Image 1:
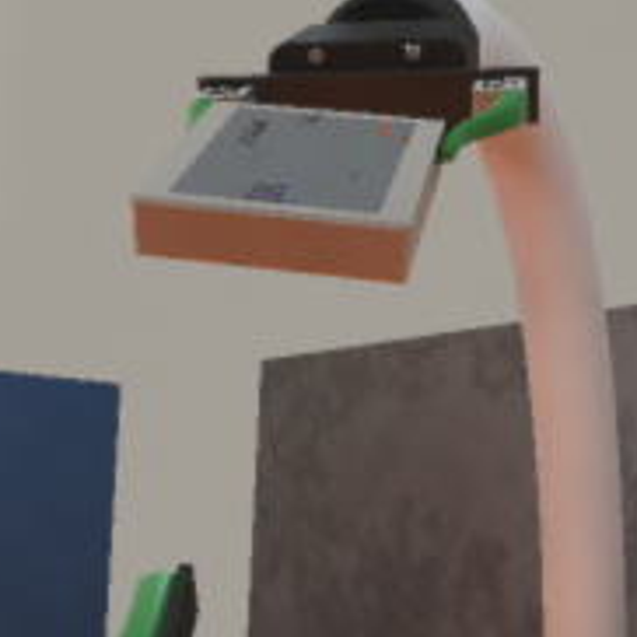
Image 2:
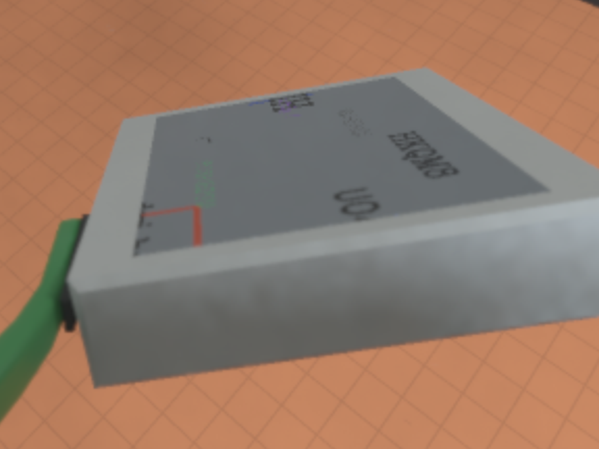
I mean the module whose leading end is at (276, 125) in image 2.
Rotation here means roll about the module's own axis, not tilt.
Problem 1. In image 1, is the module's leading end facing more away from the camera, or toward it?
toward
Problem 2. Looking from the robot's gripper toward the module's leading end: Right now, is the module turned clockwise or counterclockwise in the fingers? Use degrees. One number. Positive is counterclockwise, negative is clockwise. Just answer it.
7
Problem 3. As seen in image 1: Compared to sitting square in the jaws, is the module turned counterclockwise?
no
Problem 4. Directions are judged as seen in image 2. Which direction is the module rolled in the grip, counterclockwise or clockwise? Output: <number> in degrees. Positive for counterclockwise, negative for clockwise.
7
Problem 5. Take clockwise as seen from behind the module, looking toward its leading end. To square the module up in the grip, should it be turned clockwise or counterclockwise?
clockwise
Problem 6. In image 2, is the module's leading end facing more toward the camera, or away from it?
away
